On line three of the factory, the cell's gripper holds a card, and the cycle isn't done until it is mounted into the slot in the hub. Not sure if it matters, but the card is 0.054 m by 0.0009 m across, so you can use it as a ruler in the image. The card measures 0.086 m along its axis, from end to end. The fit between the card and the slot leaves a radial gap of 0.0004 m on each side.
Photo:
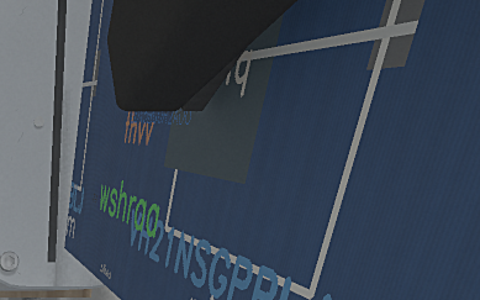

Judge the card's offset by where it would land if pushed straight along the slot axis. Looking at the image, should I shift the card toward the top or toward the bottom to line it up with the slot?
Shift it toward the bottom of the image.
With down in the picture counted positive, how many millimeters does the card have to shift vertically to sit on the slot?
0.8 mm
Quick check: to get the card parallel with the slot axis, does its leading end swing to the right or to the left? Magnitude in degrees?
left, 0.2°
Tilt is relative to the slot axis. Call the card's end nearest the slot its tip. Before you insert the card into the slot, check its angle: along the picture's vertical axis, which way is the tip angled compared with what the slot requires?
Up
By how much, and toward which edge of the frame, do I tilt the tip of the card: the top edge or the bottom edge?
16.2° toward the bottom edge
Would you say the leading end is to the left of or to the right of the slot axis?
right
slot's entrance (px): (57, 121)
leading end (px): (84, 90)
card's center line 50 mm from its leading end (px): (220, 71)
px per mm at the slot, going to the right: 5.1
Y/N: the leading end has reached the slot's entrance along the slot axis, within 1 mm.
no
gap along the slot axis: 15.4 mm
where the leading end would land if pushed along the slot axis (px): (62, 117)
